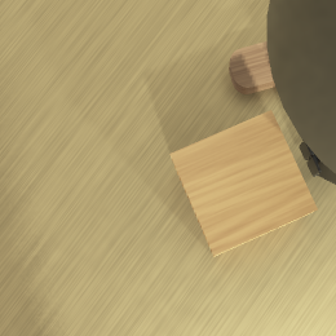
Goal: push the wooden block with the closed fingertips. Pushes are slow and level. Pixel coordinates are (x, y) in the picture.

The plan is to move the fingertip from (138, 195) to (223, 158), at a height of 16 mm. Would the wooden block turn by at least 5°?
Yes.

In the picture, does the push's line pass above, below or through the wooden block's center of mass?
Above it

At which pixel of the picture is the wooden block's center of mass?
(240, 187)
